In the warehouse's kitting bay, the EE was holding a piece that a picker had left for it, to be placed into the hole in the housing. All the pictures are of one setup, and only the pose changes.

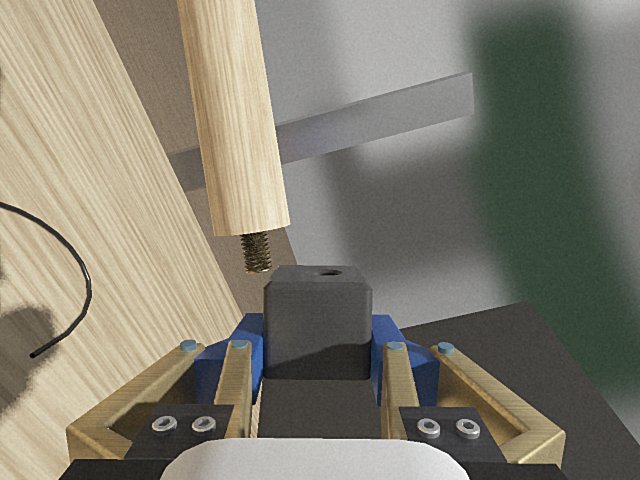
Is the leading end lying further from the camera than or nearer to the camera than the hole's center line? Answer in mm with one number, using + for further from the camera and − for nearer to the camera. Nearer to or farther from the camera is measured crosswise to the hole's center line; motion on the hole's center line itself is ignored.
-2.7

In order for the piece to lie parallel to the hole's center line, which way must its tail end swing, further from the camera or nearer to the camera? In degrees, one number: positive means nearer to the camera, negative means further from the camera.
-2

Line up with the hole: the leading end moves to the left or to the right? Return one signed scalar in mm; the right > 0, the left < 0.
23.1

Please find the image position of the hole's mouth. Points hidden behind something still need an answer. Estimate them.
(323, 272)

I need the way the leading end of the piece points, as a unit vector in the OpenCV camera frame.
[0.14, 0.98, 0.14]

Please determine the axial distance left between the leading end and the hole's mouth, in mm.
1.2

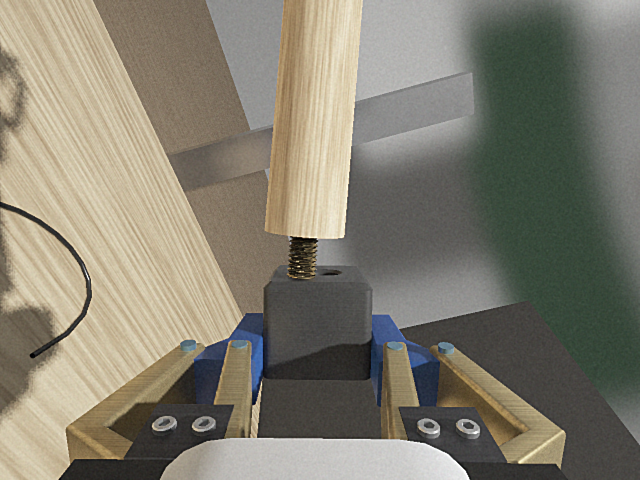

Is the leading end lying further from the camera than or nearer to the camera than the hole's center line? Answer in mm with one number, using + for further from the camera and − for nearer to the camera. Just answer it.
-10.9

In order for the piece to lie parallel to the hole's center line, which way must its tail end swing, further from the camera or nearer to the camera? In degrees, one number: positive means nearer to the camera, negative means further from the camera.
-1

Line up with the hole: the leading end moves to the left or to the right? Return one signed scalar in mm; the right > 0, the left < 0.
8.0

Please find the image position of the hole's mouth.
(323, 272)

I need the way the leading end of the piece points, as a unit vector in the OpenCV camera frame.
[-0.08, 0.99, 0.11]

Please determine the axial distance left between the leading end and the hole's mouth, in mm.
0.5

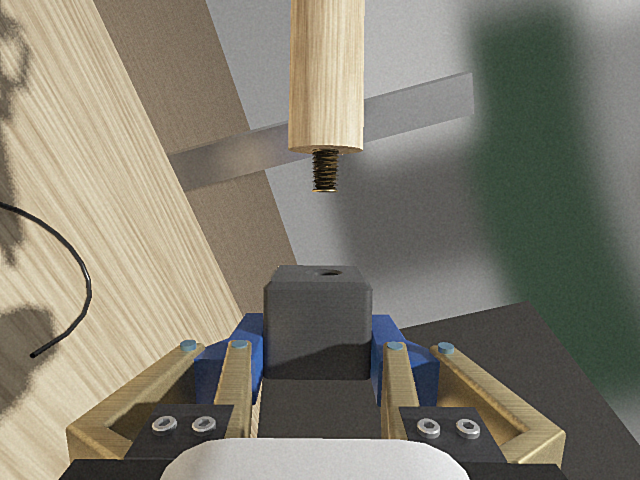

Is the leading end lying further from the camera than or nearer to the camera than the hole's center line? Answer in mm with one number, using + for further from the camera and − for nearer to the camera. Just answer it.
0.0

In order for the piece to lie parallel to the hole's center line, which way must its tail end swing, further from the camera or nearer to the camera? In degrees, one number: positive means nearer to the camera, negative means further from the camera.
0

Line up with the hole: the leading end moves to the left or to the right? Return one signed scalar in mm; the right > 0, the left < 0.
0.0

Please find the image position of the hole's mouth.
(323, 272)

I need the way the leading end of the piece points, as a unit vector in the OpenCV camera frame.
[-0.01, 1.00, 0.10]

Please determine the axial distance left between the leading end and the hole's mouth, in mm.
29.1

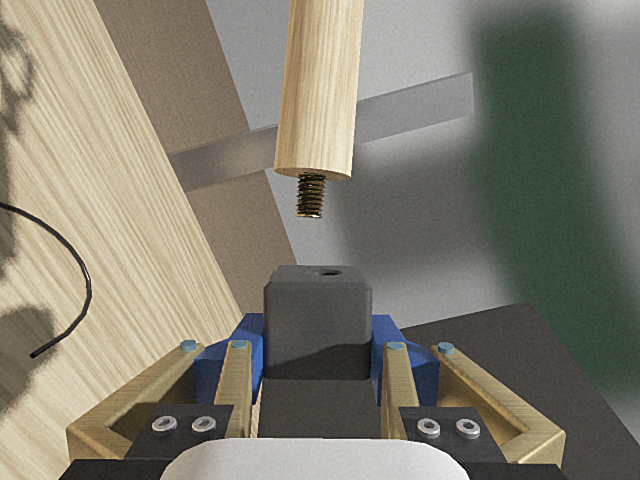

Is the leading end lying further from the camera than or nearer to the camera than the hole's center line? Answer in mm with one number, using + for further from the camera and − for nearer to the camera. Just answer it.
-6.3

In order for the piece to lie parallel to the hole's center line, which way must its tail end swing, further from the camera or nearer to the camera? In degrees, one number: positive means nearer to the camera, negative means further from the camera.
5

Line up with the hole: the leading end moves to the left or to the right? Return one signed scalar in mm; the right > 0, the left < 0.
5.6

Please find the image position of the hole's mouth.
(323, 272)

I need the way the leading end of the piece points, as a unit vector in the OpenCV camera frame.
[-0.09, 1.00, 0.01]

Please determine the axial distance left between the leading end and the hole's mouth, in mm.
20.2

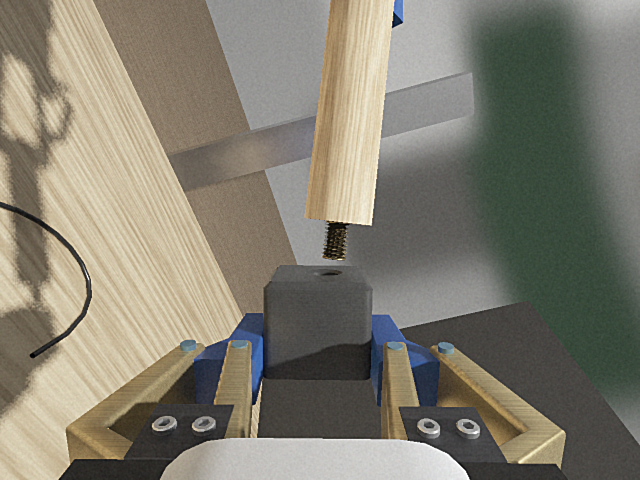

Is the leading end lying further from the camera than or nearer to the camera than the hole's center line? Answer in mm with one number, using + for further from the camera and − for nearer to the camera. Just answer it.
12.4

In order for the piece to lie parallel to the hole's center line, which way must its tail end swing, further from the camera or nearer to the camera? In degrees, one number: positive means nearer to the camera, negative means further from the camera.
3

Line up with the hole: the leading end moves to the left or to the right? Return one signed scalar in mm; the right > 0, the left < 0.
-3.6

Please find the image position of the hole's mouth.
(323, 272)

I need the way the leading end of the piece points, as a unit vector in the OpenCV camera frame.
[-0.11, 0.99, 0.05]

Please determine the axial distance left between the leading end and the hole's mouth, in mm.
3.2

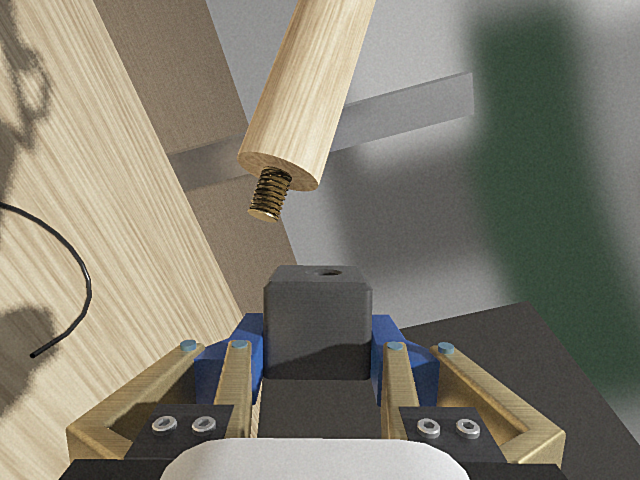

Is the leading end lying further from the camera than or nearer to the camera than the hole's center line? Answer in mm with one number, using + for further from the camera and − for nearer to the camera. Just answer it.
-21.9

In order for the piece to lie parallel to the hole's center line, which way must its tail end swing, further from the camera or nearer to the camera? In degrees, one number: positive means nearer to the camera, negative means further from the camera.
16

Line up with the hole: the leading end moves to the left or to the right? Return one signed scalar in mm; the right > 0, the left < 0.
20.4

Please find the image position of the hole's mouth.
(323, 272)

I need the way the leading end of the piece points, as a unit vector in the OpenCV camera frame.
[-0.29, 0.93, -0.20]

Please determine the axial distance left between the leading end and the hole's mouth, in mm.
20.8

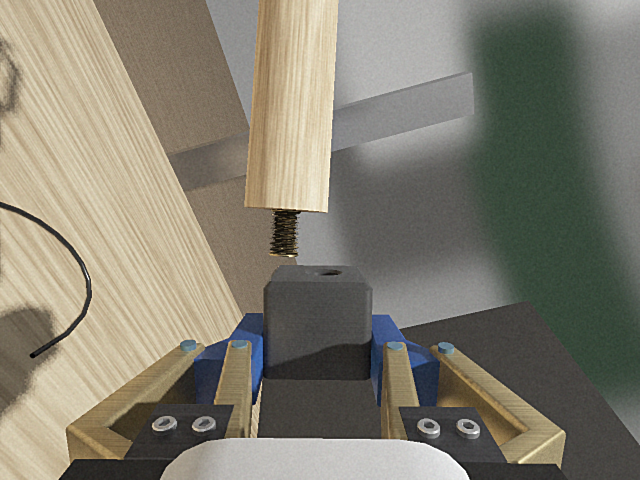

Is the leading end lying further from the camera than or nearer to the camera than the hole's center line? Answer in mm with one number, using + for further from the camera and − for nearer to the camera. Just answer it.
-16.0

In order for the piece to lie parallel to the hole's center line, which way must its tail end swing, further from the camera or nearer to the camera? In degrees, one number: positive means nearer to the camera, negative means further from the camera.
3

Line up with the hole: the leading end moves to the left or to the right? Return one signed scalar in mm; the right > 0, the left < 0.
13.9

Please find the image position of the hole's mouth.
(323, 272)

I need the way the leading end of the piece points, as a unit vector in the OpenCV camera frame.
[-0.06, 1.00, 0.04]

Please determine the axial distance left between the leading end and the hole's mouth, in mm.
8.2
